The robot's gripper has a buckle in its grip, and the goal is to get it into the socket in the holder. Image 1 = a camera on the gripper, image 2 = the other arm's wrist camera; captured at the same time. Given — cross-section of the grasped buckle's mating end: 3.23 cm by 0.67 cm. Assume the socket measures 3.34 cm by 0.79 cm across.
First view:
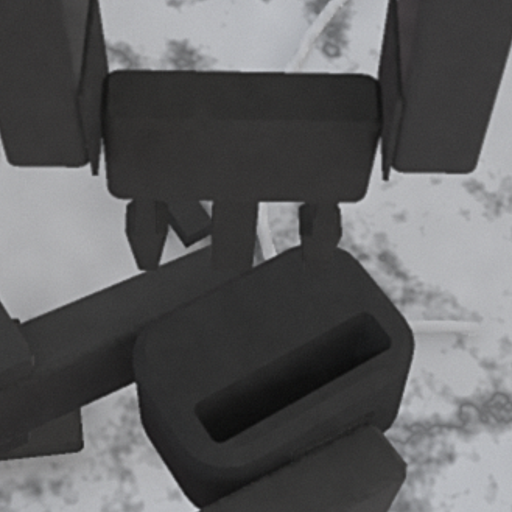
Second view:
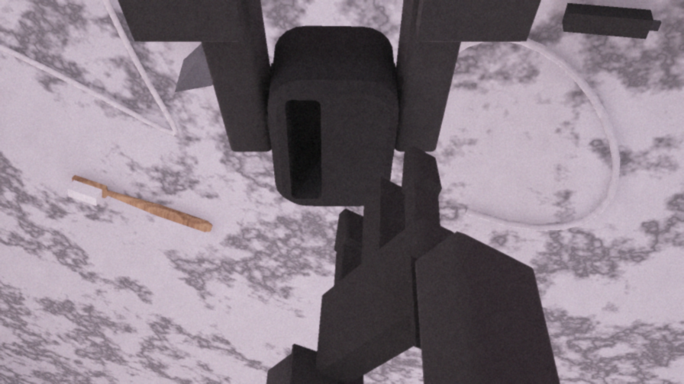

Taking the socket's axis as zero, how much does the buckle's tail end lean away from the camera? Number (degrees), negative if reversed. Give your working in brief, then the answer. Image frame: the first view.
Leading end at (231,253)
30 mm back along its center line: (239,138)
If it were straight, that would be at (232,130)
The difference has a component of 8.0 px nearer to the camera
At about 5.77 px/mm, that's 8.0 / 5.77 = 1.4 mm
Its tail end leans asin(1.4 / 30) = 3° that way, so its leading end points further from the camera
=> -3
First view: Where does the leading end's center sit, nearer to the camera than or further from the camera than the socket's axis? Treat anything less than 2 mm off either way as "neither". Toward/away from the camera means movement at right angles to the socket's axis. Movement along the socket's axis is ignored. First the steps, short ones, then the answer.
The first view: leading end at (231,253), socket at (294,375)
The second view: leading end at (384,188), socket at (304,153)
Let g be the gap along the axis, d the offset away from the first view's camera, and s the offset to the right in the first view
s ≈ -10.8 mm
In the first view it looks 17.8 mm out along the axis: 0.47 g + 0.88 d + 0.05 s = 17.8
In the second view it looks 6.8 mm out along the axis: 0.71 g + 0.36 d + 0.6 s = 6.8
Solving: g = 11.2 mm, d = 14.9 mm
=> further
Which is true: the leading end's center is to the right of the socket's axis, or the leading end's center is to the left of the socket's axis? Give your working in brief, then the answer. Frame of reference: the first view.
Leading end at (231,253), socket at (294,375)
Gap along the axis ≈ 10.9 mm
Pushed straight in, it lands at (231,290)
Its miss has a component of 67.8 px to the left
Scale that way ≈ 6.26 px/mm
Offset = 67.8 / 6.26 = 10.8 mm
=> left
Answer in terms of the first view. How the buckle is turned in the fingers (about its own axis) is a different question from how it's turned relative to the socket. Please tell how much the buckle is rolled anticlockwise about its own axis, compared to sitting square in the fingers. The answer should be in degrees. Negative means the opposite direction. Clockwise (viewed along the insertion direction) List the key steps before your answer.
Across its leading end, its midline runs from (138,252) to (324,254)
Square in the fingers, that would run from (138,249) to (324,257)
So it's rolled about 2° anticlockwise
=> 2
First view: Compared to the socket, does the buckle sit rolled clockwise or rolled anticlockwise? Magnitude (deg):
clockwise, 32°
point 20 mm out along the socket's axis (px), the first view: (301,309)
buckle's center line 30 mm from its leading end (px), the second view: (383,304)
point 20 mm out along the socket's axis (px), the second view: (301,219)
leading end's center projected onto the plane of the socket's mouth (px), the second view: (382,154)
